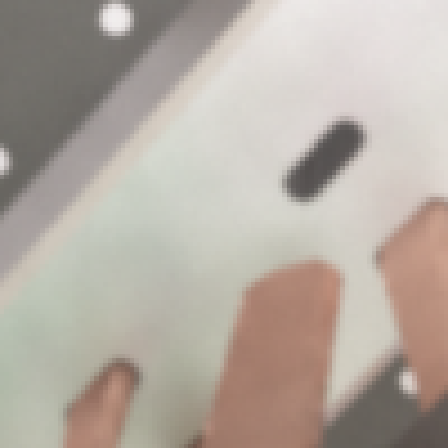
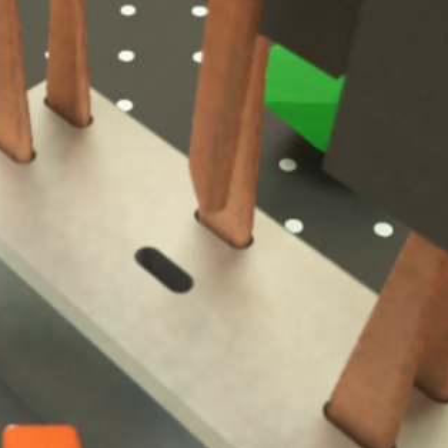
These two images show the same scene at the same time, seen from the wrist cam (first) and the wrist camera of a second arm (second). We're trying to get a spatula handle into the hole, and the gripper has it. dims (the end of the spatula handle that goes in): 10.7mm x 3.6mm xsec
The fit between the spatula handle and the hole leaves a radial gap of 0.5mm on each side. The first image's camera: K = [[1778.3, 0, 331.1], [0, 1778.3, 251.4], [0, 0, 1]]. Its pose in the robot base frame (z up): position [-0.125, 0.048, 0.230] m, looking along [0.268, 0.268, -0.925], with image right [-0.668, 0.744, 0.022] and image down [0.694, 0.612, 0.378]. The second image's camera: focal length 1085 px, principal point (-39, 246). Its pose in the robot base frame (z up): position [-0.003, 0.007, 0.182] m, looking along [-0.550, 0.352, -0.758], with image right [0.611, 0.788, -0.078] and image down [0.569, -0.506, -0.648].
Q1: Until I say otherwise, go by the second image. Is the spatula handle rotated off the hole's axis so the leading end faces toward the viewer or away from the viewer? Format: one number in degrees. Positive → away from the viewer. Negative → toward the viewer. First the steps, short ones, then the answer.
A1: If it were straight, the spatula handle would be seen about 43° from end-on
It's seen about 38° from end-on
Its back end leans 43 - 38 = 5° toward the viewer, so its leading end points away from the viewer
Final answer: 5

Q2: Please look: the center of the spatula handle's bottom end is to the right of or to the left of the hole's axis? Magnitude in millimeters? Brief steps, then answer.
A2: Leading end at (204, 200), hole at (163, 269)
Gap along the axis ≈ 20.8 mm
Pushed straight in, it lands at (193, 287)
Its miss has a component of 31.2 px to the right
Scale that way ≈ 6.29 px/mm
Offset = 31.2 / 6.29 = 5.0 mm
Final answer: 5.0 mm right

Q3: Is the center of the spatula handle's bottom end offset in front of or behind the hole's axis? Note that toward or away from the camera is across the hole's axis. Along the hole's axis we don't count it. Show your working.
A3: The second image: leading end at (204, 200), hole at (163, 269)
The first image: leading end at (296, 273), hole at (324, 161)
Let g be the gap along the axis, d the offset away from the second image's camera, and s the offset to the right in the second image
s ≈ 5.0 mm
In the second image it looks 10.7 mm out along the axis: 0.64 g + 0.77 d - 0.02 s = 10.7
In the first image it looks -3.5 mm across the axis (right is positive): 1.0 d - 0.09 s = -3.5
Solving: g = 20.5 mm, d = -3.0 mm
Final answer: in front

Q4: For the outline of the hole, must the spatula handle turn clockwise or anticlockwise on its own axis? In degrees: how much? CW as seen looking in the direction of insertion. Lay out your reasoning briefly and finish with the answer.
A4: Across its leading end, its midline runs from (197, 201) to (212, 198)
Matched to the hole, that would run from (199, 204) to (210, 196)
So it's rolled about 30° clockwise
Final answer: 30° anticlockwise
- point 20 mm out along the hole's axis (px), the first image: (327, 226)
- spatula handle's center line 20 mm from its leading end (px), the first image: (278, 358)
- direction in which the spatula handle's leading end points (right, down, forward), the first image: [0.06, -0.38, 0.92]
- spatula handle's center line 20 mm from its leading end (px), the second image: (218, 106)
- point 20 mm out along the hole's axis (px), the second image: (172, 185)
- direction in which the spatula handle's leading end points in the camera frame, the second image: [0.09, 0.58, 0.81]
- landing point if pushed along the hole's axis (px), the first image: (295, 202)
